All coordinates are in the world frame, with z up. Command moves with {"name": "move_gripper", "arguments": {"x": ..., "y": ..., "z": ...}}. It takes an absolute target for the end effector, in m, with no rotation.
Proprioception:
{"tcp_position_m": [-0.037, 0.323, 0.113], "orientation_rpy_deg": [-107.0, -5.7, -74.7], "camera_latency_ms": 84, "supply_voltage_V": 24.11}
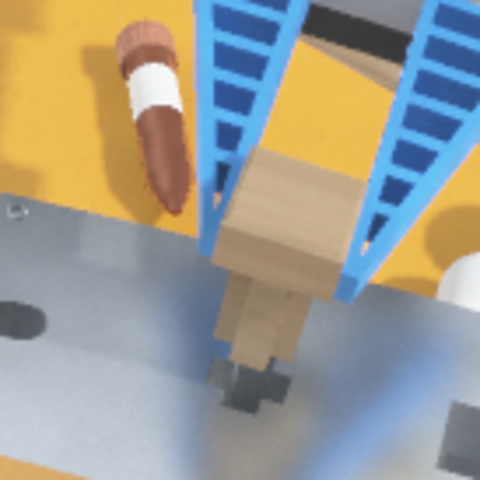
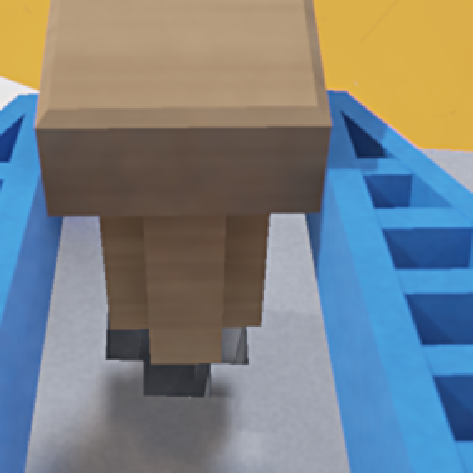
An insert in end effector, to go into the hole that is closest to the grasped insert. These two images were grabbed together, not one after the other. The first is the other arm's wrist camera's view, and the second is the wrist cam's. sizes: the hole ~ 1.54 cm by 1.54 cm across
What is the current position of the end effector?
[-0.037, 0.323, 0.113]
